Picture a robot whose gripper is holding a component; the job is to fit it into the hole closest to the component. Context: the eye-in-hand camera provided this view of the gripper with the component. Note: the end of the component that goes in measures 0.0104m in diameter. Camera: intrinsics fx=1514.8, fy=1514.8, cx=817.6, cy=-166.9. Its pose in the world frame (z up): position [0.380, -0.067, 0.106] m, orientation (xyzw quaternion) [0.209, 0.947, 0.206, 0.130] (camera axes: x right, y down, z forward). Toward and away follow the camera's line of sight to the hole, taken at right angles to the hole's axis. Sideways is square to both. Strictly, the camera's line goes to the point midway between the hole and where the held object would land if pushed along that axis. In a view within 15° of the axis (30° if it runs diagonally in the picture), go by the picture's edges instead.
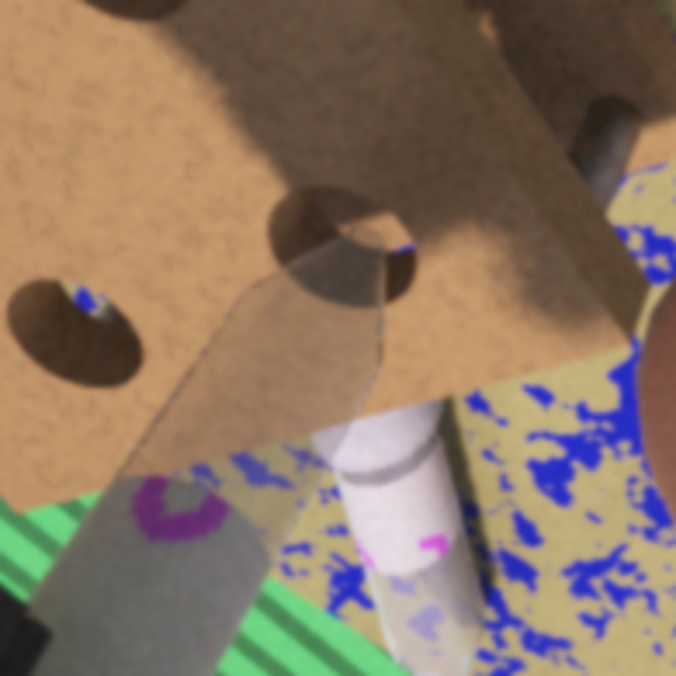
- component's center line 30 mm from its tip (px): x=128, y=626

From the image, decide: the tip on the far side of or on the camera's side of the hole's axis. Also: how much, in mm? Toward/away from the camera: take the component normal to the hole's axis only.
camera's side, 3.5 mm

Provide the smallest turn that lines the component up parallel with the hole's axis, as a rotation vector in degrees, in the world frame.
[0, 0, 0]
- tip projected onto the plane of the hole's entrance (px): x=375, y=228

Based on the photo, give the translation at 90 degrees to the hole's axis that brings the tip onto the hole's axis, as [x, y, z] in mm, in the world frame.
[3.7, 0.7, 0.0]
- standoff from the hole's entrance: 1.3 mm
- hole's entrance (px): x=341, y=248
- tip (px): x=368, y=240
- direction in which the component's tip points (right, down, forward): [0.16, -0.44, 0.88]

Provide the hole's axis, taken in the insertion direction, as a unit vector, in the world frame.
[0.00, 0.00, -1.00]

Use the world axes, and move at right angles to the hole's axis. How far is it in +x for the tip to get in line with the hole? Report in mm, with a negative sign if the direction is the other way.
3.7
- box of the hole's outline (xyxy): [266, 185, 417, 308]

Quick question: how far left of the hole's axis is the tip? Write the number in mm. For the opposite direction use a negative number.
-1.3
